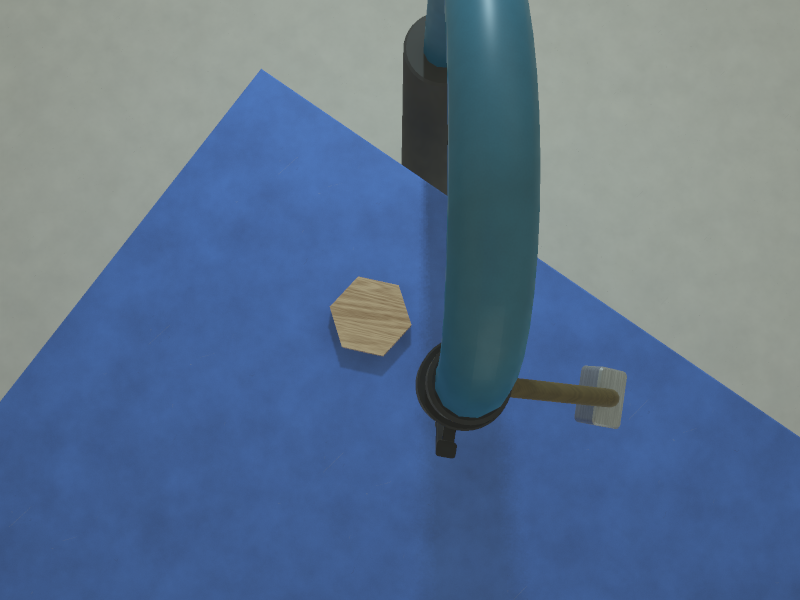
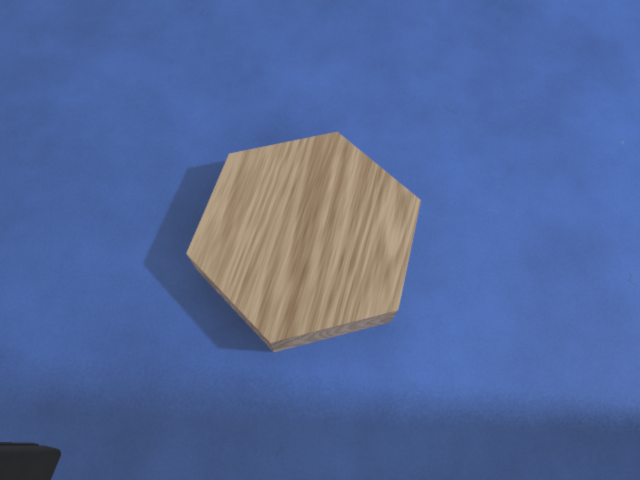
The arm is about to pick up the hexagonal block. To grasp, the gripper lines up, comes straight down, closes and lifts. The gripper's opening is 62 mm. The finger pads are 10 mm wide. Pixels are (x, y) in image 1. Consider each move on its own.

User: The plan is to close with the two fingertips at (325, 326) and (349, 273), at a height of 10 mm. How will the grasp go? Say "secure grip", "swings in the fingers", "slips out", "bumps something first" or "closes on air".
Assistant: slips out

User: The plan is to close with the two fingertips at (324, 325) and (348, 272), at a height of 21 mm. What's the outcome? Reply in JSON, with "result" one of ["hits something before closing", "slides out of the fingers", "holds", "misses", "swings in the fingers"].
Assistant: {"result": "misses"}
